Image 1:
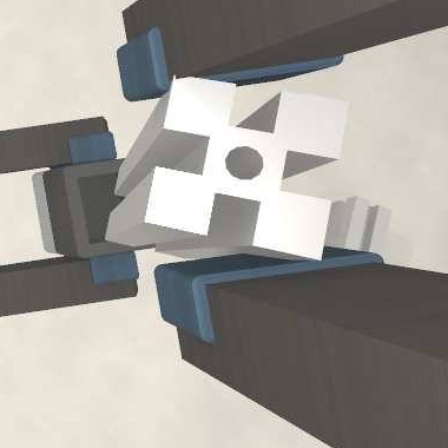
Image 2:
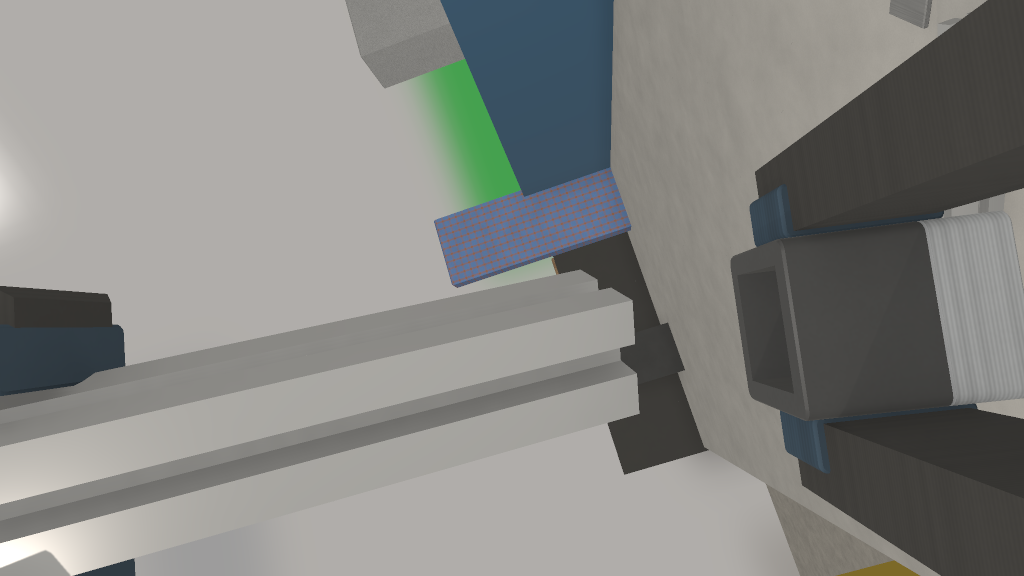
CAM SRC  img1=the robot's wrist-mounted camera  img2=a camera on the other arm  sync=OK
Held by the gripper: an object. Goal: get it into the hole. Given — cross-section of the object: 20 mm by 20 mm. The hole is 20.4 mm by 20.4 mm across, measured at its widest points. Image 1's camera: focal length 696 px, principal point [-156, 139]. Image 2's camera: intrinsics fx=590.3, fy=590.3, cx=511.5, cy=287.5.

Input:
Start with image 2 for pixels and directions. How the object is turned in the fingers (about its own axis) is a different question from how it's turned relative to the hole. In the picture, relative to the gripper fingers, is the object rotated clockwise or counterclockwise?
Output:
It's rotated clockwise.

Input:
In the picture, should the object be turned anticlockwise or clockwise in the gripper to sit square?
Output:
anticlockwise

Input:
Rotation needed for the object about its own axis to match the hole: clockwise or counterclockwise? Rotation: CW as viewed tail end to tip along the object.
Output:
counterclockwise

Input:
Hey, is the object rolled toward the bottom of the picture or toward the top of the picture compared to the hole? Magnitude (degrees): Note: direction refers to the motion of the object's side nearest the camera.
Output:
down, 22.1°

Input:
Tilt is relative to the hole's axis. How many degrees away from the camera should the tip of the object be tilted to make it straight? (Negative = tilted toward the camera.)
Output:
-18.3°

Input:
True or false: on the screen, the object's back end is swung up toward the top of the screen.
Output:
False

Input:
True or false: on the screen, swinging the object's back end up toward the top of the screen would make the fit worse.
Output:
False

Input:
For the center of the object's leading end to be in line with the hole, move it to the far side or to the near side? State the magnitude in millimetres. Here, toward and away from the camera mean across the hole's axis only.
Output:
far side, 2.2 mm

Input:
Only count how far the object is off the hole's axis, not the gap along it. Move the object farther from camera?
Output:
Yes

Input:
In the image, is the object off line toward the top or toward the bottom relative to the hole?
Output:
Toward the top

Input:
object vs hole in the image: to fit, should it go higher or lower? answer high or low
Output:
low

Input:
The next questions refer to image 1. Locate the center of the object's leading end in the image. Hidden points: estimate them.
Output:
[151, 212]

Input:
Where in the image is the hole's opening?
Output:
[116, 206]

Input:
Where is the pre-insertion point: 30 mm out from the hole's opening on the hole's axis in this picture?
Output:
[163, 204]

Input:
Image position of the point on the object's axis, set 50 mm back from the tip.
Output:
[180, 197]

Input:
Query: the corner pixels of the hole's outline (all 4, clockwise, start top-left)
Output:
[77, 177], [142, 168], [154, 234], [89, 244]

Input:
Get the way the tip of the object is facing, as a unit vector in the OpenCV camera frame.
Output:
[0.30, 0.16, 0.94]

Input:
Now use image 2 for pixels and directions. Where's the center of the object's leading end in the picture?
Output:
[608, 337]

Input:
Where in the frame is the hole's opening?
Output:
[762, 328]

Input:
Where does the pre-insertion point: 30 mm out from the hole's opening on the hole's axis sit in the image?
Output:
[591, 348]

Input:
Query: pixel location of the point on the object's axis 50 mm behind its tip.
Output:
[314, 409]

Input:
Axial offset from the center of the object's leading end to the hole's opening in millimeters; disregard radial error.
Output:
27.0 mm

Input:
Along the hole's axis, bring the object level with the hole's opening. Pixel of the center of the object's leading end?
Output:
[765, 318]

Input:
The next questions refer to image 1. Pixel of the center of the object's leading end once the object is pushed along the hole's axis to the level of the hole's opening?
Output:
[110, 212]

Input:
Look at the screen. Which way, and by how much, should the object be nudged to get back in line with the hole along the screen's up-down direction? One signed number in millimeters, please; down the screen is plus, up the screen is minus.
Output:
-1.9 mm

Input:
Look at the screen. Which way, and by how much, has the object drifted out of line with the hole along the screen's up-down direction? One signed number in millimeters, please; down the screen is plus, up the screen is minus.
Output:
+1.9 mm
